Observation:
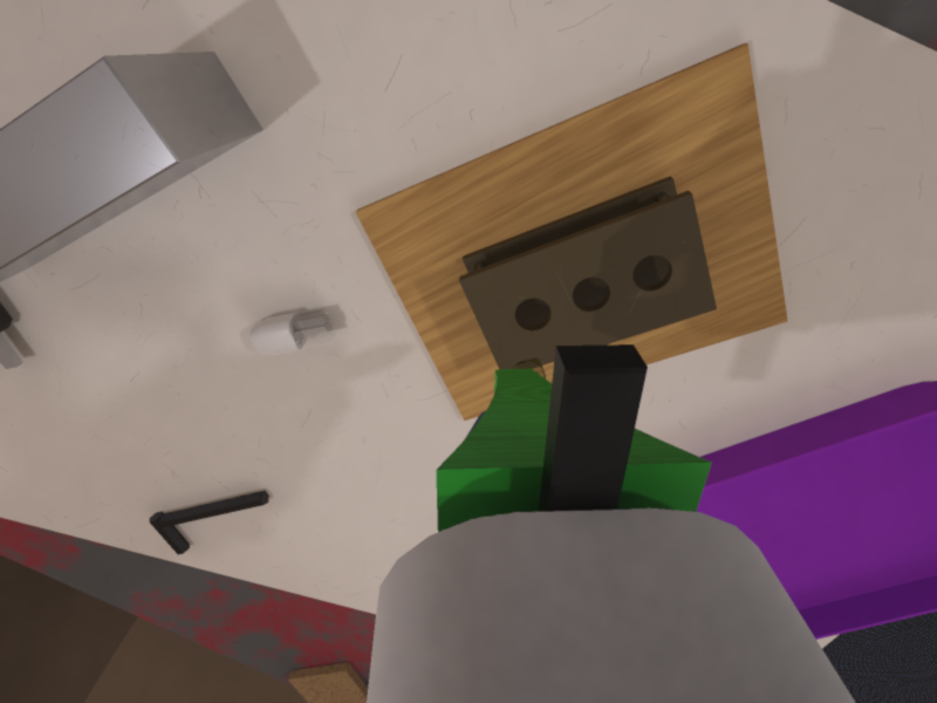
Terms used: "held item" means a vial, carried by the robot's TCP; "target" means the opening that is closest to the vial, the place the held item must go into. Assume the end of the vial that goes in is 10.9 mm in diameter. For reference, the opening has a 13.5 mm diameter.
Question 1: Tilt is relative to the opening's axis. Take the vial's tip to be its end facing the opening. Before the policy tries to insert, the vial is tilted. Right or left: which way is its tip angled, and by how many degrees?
Right, 18 degrees

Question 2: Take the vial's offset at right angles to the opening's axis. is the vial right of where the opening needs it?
no

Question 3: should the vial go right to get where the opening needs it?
yes

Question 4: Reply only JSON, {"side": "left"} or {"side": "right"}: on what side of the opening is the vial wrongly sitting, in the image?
{"side": "left"}
